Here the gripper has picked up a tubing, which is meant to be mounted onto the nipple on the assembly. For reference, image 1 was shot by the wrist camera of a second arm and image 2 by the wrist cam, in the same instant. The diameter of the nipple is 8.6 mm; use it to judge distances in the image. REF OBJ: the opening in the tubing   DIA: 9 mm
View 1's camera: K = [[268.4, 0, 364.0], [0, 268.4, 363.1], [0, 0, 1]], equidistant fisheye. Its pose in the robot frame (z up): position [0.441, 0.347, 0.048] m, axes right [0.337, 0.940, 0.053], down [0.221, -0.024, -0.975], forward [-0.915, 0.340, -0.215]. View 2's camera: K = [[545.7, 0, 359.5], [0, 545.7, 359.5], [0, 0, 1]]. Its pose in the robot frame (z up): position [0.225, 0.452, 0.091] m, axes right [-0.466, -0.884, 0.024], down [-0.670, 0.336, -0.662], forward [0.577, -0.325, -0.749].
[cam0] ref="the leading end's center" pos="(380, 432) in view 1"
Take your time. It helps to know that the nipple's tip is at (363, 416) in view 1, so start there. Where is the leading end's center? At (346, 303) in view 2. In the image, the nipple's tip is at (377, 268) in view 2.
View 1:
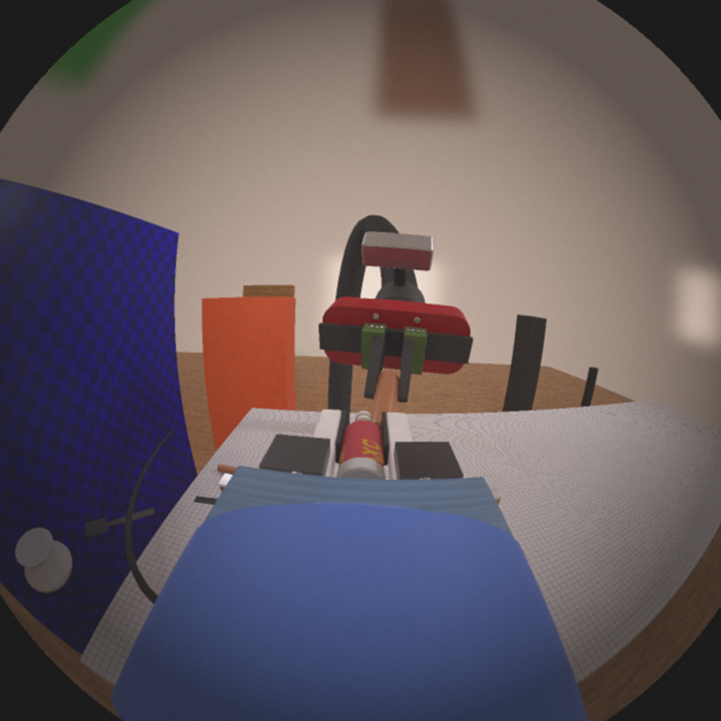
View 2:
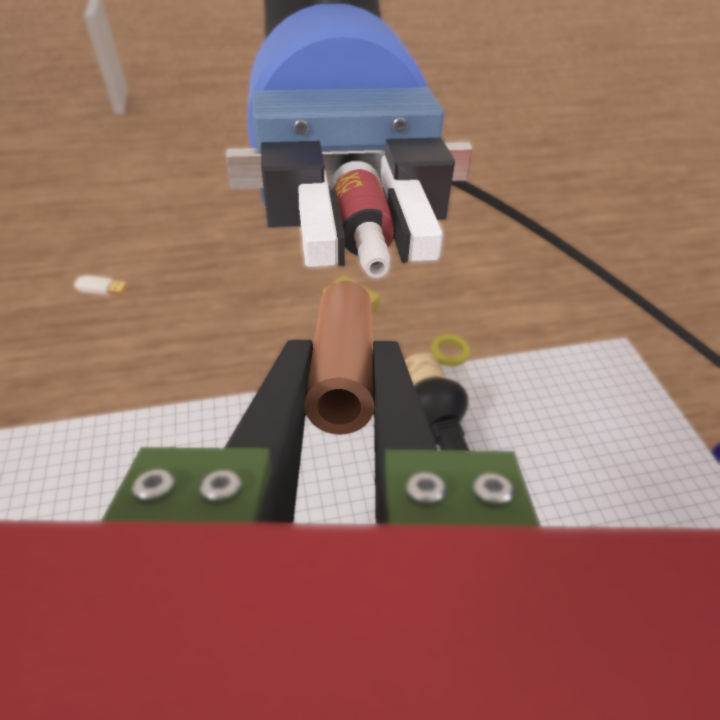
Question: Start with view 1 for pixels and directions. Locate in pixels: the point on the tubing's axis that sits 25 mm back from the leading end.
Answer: (385, 403)
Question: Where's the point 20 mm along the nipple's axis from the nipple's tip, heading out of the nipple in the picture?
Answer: (364, 399)
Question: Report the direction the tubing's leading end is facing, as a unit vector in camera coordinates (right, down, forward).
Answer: [-0.16, 0.49, -0.85]
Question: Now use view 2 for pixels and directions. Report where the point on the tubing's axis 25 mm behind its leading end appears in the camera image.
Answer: (343, 346)
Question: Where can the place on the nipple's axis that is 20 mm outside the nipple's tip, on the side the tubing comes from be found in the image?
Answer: (389, 313)
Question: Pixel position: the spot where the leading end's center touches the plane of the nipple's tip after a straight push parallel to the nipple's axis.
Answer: (345, 299)
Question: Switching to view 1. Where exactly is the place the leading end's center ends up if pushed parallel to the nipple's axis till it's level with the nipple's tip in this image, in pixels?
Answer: (380, 434)
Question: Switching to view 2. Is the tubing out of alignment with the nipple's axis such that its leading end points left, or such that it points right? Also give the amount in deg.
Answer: 5.1° right
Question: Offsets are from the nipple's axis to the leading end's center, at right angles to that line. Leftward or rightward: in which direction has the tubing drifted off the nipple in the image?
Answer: Leftward
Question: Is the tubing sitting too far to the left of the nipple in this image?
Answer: Yes
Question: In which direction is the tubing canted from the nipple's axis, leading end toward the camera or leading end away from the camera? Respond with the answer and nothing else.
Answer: Away
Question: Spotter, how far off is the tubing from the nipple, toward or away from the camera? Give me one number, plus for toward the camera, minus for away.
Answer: -8 mm
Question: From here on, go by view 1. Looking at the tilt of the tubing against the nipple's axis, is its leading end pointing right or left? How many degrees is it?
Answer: 8.6° left
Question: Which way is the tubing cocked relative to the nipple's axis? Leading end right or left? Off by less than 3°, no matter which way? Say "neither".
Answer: Left
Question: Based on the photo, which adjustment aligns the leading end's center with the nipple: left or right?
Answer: Left
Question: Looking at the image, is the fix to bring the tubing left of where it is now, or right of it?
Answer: The fix is to bring it left.
